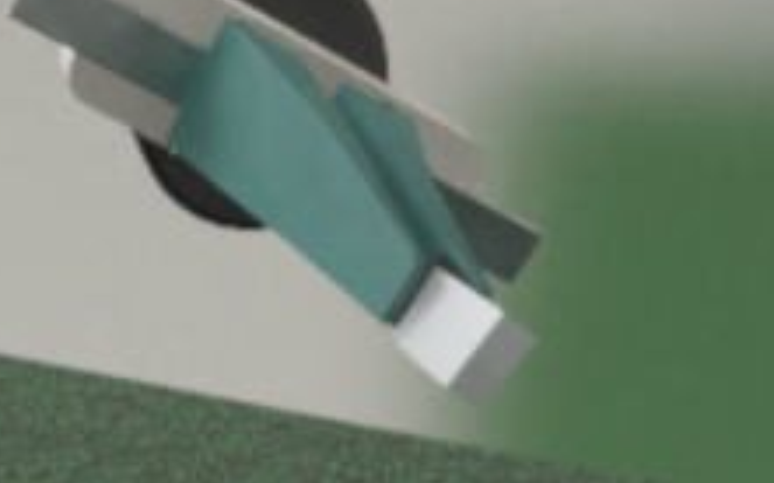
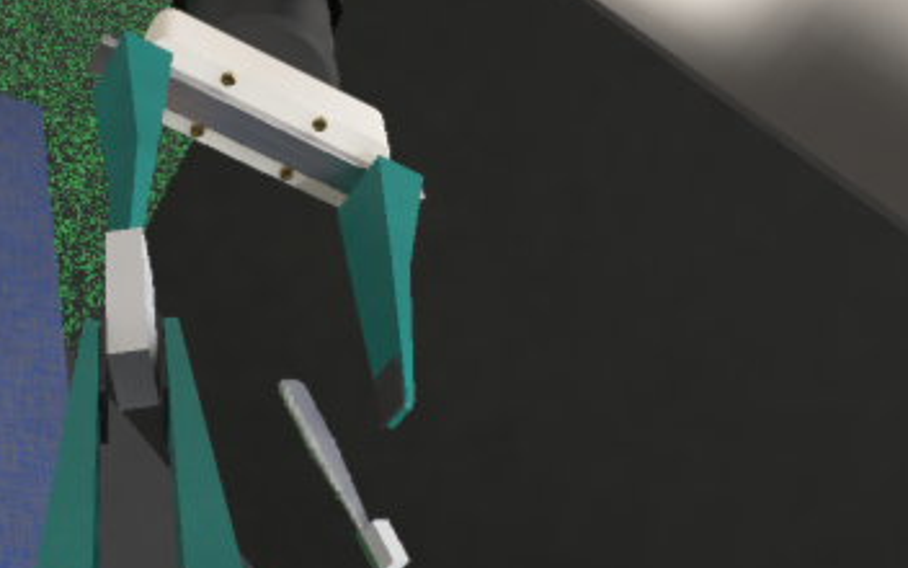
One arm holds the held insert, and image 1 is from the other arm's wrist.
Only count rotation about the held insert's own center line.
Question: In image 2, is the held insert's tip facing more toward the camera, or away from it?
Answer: Away
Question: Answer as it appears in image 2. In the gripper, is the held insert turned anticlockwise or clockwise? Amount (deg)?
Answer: Anticlockwise, 8.2 deg
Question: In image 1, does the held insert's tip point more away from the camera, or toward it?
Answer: Toward
